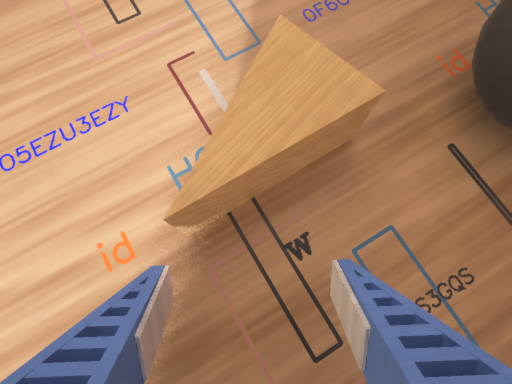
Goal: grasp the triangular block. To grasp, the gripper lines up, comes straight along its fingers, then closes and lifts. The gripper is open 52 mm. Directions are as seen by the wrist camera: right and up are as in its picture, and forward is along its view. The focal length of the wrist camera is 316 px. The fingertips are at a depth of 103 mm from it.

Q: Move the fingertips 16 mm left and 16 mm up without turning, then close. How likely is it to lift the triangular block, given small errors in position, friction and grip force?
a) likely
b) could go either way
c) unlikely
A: b

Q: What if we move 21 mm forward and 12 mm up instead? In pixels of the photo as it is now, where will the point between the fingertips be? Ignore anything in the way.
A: (252, 235)

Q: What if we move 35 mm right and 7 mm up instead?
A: (359, 257)

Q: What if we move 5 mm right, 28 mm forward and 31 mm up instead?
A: (264, 185)

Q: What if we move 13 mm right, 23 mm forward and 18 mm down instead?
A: (286, 308)
